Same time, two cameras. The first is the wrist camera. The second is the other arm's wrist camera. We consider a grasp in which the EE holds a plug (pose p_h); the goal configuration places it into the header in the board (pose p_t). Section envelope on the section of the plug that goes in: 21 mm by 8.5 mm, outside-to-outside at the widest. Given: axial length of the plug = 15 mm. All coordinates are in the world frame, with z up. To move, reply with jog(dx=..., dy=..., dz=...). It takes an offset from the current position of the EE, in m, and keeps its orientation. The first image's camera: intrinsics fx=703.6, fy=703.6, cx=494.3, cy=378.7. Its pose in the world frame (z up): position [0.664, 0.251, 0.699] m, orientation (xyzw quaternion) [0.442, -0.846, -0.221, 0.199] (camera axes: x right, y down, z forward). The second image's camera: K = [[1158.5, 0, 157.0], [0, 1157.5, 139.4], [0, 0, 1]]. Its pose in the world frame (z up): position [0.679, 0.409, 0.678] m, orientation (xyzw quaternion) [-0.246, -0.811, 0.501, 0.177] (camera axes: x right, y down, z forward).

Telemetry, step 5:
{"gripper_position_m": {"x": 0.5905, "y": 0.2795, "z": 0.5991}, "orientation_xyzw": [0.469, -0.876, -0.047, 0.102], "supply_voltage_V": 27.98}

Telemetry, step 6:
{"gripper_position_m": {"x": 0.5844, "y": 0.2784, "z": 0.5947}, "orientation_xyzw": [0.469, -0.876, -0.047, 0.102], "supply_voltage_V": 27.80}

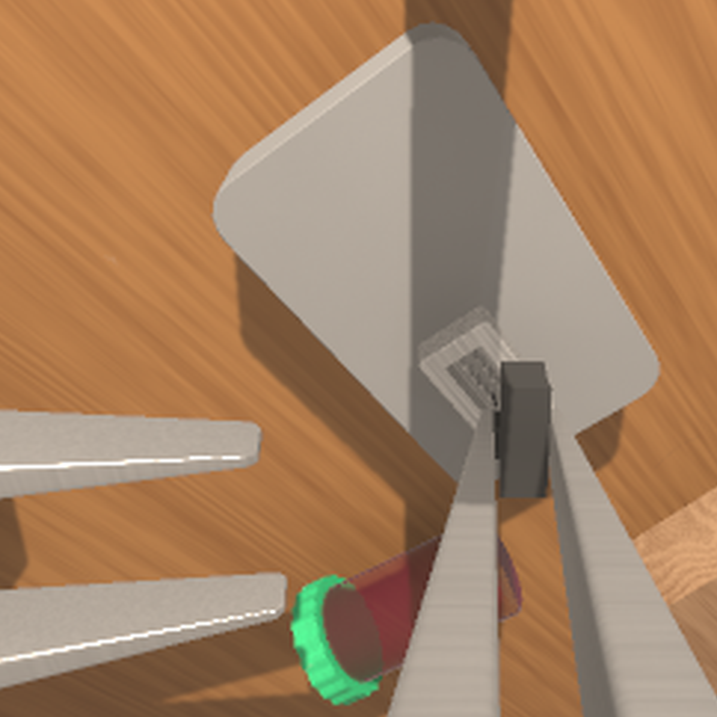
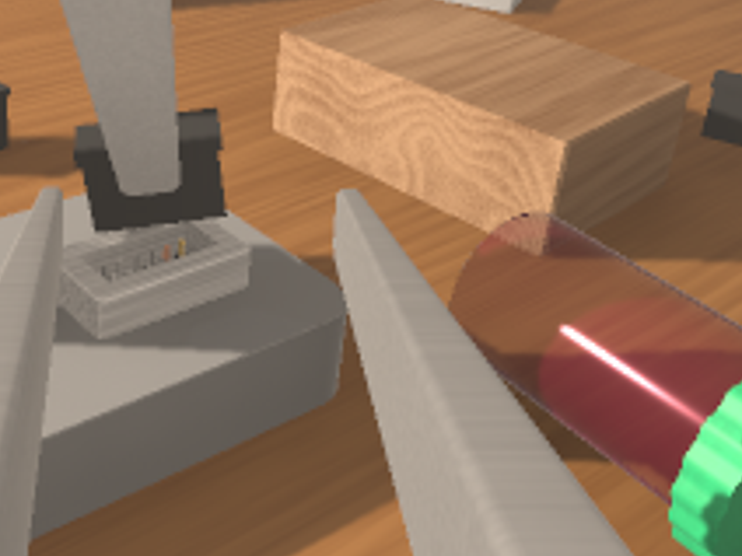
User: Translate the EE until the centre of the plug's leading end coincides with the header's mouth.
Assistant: jog(dx=0.0044, dy=0.0037, dz=-0.0041)
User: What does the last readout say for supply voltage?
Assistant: 27.80 V
